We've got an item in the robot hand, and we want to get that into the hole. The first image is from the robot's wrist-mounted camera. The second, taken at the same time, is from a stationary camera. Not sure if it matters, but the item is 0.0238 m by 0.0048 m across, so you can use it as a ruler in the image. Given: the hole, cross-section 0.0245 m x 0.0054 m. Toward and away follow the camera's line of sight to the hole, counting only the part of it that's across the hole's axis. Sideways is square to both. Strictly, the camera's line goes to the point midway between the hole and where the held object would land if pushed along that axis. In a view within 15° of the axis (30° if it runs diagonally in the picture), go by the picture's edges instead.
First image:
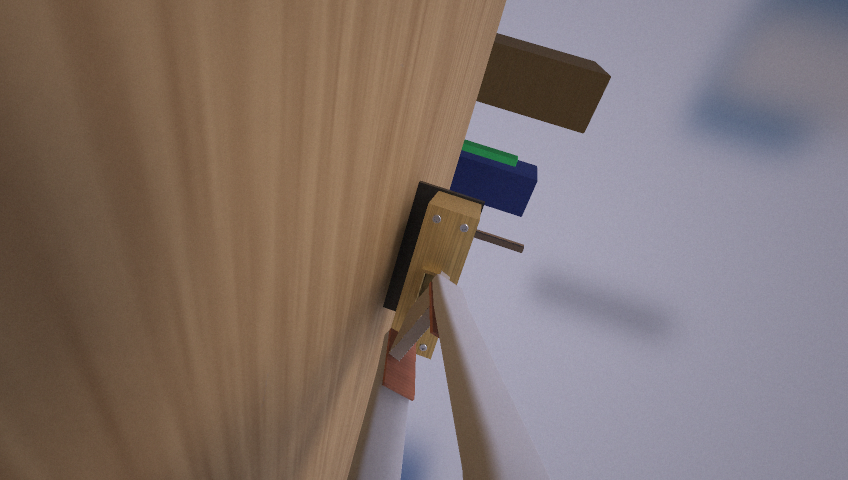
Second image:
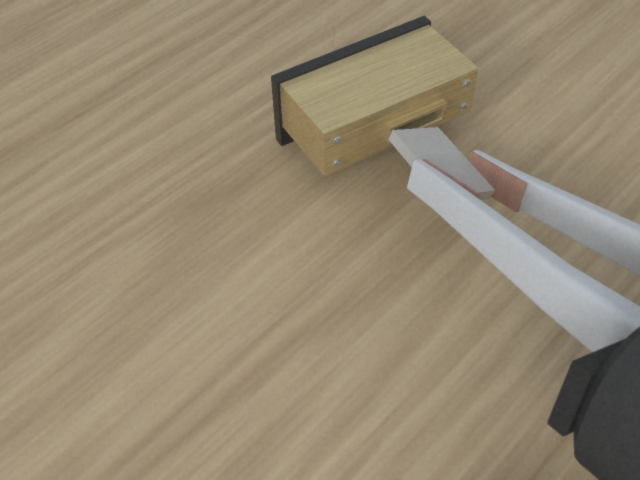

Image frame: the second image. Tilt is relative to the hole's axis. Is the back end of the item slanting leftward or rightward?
It slants leftward.

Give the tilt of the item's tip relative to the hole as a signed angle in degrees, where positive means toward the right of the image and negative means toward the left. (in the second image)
+2.7°

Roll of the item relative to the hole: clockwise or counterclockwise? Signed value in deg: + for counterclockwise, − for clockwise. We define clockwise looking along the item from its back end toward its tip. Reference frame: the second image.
-20.6

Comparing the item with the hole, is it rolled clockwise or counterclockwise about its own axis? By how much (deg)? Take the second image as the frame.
20.6° clockwise

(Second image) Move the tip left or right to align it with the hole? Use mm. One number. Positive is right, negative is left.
+4

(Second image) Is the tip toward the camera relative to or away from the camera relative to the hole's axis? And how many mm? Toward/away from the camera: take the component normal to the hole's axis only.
5 mm toward

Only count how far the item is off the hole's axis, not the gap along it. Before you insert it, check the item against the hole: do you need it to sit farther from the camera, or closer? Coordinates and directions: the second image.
Farther
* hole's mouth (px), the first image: (423, 299)
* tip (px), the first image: (429, 293)
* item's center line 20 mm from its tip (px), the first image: (422, 311)
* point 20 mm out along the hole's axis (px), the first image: (415, 319)
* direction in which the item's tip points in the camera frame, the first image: [0.15, -0.23, 0.96]
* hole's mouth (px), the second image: (418, 124)
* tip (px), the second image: (413, 132)
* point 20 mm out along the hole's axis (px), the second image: (447, 153)
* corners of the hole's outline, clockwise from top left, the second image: (394, 130), (443, 108), (441, 118), (393, 139)
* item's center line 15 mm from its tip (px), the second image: (433, 156)
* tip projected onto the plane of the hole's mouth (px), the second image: (406, 126)
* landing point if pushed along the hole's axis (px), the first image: (431, 288)

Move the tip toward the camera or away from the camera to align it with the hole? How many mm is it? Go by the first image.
6 mm away

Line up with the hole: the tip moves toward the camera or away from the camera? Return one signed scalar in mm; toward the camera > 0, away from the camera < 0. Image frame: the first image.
-6
